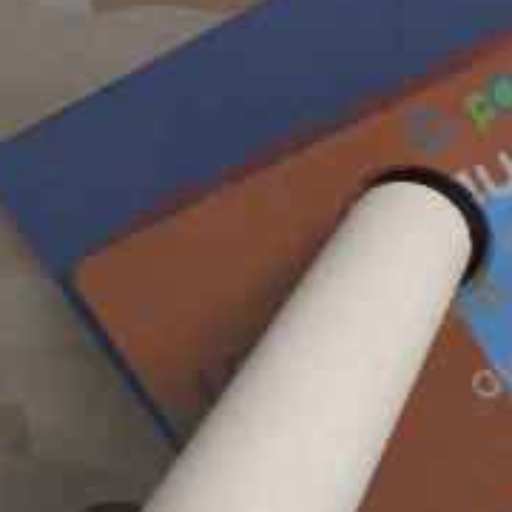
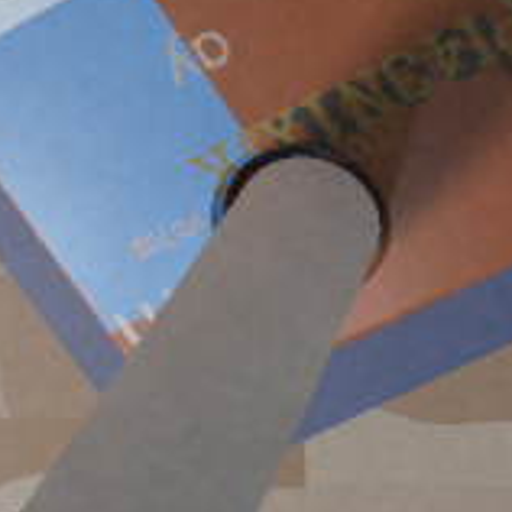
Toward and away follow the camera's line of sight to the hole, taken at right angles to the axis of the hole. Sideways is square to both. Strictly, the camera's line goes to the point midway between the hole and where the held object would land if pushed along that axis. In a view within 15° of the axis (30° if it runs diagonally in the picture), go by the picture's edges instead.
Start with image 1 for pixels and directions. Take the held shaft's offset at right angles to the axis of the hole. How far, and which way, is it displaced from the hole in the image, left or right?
0.6 mm left
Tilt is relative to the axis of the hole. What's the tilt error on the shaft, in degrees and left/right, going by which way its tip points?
3° left
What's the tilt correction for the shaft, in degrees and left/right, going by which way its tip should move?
3° right
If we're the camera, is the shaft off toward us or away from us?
away from us
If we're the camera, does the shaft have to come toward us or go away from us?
toward us
